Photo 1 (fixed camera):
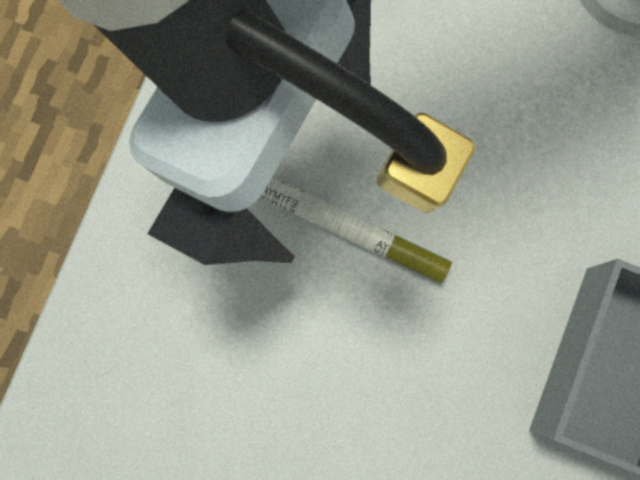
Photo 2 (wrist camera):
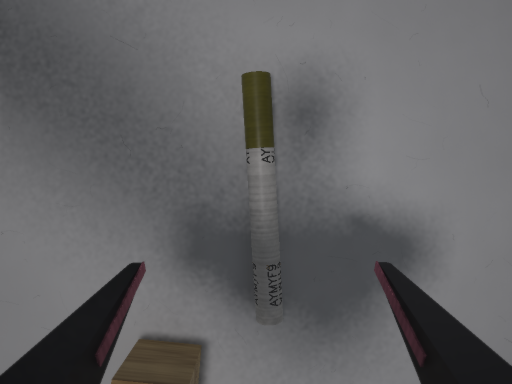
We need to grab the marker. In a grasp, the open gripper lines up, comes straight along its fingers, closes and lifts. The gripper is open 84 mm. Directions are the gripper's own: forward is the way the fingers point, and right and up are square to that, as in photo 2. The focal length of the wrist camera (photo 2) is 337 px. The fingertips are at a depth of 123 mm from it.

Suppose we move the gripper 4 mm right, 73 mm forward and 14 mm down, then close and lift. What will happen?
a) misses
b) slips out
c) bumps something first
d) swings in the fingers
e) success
e
